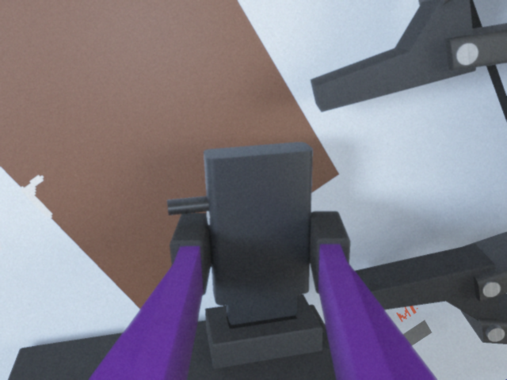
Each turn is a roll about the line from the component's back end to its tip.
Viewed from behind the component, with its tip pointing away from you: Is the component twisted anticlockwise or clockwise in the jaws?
Anticlockwise
